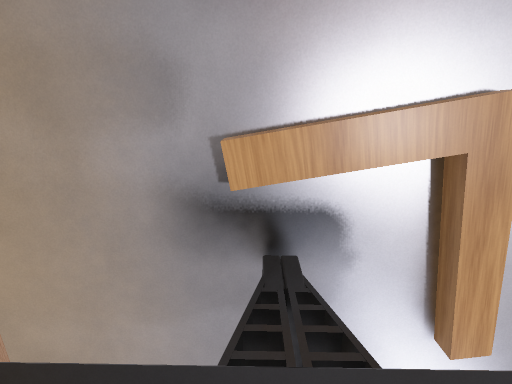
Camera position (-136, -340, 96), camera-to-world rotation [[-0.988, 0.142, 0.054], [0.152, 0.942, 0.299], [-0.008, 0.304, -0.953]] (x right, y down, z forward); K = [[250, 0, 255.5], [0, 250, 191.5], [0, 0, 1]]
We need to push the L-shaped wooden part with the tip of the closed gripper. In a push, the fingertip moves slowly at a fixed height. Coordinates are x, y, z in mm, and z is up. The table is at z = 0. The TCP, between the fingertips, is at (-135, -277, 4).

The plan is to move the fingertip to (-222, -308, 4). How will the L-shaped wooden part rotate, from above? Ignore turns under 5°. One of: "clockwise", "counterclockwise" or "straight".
straight

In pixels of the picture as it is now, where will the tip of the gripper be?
(503, 164)

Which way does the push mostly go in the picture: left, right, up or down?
right

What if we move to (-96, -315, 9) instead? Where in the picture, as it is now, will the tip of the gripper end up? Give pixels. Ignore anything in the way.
(161, 200)
